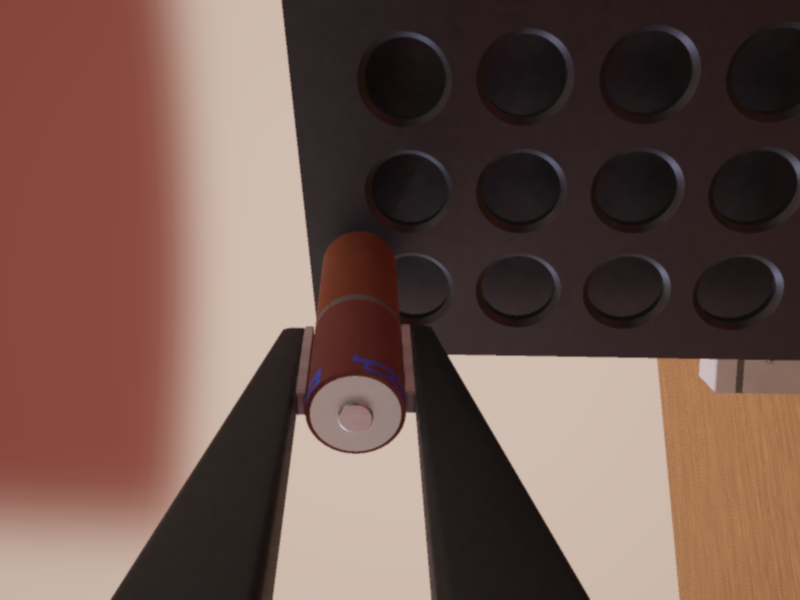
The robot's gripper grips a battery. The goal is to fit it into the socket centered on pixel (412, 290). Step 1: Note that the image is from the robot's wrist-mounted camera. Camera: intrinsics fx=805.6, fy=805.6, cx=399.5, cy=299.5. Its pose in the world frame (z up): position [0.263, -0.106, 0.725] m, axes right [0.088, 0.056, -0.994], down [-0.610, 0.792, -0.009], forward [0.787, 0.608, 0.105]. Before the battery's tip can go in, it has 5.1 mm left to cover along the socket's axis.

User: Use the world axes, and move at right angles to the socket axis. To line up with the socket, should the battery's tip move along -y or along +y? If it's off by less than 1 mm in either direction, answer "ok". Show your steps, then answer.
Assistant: Move right ≈ 14.8 mm, along [-0.04, 0.25, -0.97]
Move to the far side ≈ 6.7 mm, along [-0.14, 0.96, 0.25]
y: 14.8 × 0.25 + 6.7 × 0.96 = 10.1 mm
Answer: +y
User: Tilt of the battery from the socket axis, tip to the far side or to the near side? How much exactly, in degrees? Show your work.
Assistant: Tip at [359, 264]
50 mm back along its center line: [356, 370]
If it were straight, that would be at [324, 378]
The difference has a component of 13.8 px to the near side
At about 4.12 px/mm, that's 13.8 / 4.12 = 3.3 mm
Its rear end leans asin(3.3 / 50) = 4° that way, so its tip points to the far side
Answer: Far side, 4°
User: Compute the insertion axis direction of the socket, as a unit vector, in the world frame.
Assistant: [0.99, 0.14, 0.00]
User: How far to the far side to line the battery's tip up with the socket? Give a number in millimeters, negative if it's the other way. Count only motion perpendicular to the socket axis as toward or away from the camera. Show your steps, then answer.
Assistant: Tip at [359, 264], socket at [412, 290]
Gap along the axis ≈ 5.1 mm
Pushed straight in, it lands at [362, 255]
Its miss has a component of 22.6 px to the near side
Scale that way ≈ 3.39 px/mm
Offset = 22.6 / 3.39 = 6.7 mm
Answer: 6.7
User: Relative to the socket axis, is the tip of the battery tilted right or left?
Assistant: Left
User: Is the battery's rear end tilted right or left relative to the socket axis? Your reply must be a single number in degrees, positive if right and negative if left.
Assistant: 7
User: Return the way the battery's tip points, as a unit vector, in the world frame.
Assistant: [0.98, 0.18, 0.13]
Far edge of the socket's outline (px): [404, 320]
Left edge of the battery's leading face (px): [323, 257]
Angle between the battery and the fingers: 0°
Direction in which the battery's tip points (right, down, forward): [-0.03, -0.46, 0.89]
